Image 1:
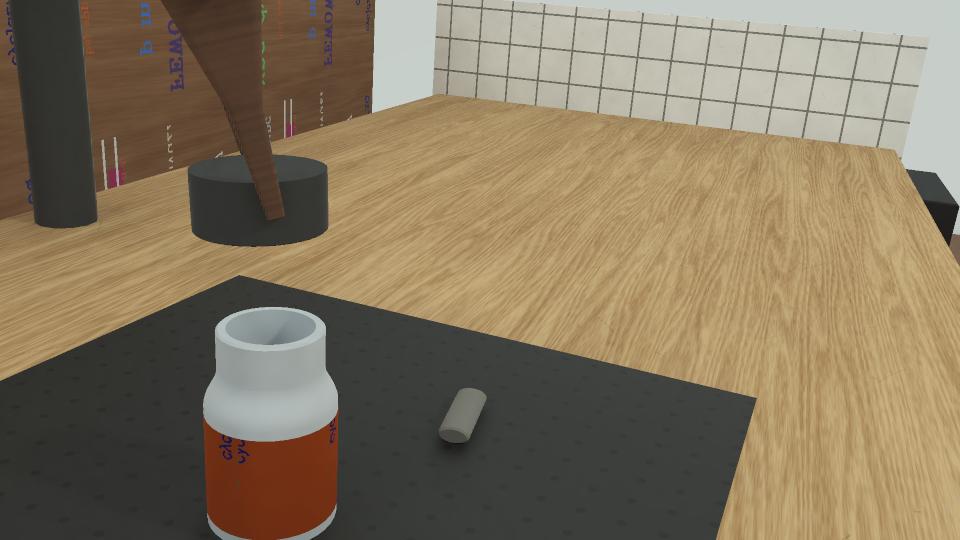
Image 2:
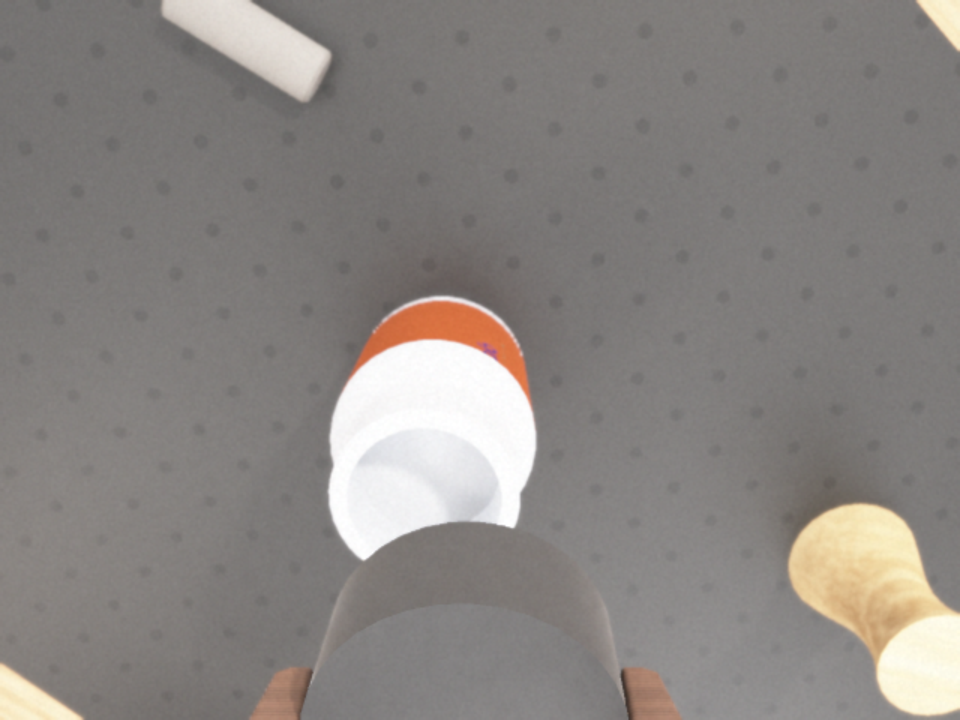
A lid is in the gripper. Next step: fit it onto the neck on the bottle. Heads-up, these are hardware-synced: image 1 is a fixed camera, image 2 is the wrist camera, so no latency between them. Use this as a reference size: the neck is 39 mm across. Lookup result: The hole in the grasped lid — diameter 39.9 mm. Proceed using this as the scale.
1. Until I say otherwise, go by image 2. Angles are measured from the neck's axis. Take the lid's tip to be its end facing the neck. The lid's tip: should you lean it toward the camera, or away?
away
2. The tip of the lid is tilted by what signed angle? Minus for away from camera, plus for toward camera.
+2°
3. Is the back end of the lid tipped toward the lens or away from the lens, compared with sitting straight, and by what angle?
Away from the lens, 2°
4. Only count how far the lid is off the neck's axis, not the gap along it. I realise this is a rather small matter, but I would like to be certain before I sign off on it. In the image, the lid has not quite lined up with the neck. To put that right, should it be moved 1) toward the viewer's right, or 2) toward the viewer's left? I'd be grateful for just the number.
2
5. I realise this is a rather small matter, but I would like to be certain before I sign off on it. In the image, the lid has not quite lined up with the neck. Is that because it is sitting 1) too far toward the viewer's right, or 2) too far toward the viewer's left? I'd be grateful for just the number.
1
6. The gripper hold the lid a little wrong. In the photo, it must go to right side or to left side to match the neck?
Left side
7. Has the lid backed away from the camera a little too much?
Yes
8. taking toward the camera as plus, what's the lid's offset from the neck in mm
-3.2 mm
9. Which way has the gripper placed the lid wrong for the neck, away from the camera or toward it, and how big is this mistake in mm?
Away from the camera, 3.2 mm.
